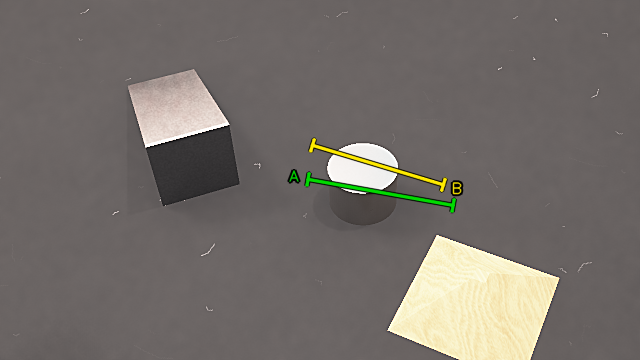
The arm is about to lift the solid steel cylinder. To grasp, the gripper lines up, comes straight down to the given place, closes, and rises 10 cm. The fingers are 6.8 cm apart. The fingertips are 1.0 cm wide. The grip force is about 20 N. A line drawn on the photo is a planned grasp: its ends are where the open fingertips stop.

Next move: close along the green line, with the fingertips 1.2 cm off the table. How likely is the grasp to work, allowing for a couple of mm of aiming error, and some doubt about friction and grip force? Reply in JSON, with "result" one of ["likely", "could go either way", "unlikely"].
{"result": "likely"}

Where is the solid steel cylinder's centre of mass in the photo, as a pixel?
(362, 183)
